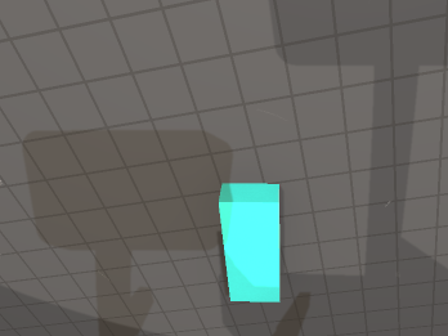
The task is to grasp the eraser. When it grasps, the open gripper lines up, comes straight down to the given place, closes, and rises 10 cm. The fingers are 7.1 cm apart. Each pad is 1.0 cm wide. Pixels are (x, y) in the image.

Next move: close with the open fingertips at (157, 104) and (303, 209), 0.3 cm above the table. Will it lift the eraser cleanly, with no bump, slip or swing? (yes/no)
no
